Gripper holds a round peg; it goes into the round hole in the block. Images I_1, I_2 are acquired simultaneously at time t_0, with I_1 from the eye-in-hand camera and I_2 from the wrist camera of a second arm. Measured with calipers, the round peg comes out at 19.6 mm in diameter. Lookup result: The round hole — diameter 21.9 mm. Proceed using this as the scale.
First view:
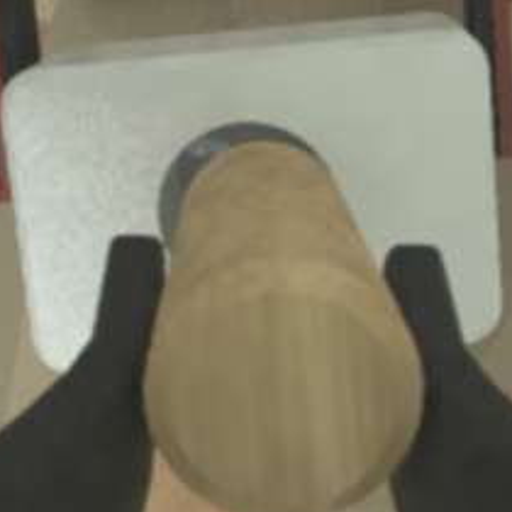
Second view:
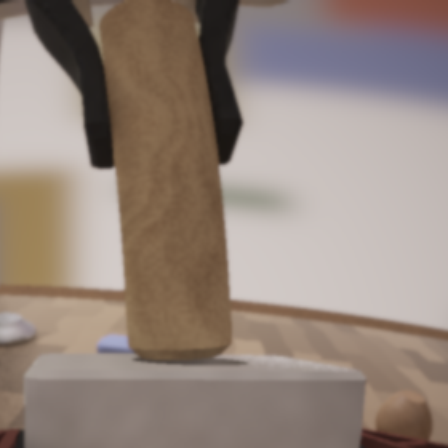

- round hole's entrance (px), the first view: [248, 213]
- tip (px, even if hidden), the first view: [263, 221]
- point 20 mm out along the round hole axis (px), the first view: [238, 254]
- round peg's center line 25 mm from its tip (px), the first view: [268, 264]
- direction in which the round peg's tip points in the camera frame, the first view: [0.00, -0.21, 0.98]
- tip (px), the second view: [180, 354]
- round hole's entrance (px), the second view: [190, 360]
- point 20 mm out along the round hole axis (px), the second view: [190, 252]
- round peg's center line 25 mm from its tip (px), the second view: [172, 220]
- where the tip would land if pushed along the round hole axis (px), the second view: [180, 360]
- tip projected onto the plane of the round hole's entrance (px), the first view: [263, 219]
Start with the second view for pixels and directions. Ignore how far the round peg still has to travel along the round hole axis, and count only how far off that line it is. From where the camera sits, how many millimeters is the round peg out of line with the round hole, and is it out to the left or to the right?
1.9 mm, to the left
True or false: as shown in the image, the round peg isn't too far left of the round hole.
False
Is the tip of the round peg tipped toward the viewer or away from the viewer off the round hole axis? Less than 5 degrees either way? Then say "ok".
ok
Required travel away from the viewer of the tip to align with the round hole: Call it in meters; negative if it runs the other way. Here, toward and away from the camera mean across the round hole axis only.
-0.0004
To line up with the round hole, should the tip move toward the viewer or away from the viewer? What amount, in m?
0.0004 m toward
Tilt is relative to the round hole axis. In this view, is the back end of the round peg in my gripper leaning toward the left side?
Yes
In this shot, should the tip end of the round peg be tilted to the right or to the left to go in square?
It should be tilted to the left.
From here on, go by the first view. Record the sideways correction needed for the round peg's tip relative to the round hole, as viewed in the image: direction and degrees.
Right, 4°
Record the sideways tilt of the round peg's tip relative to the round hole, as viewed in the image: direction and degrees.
Left, 4°
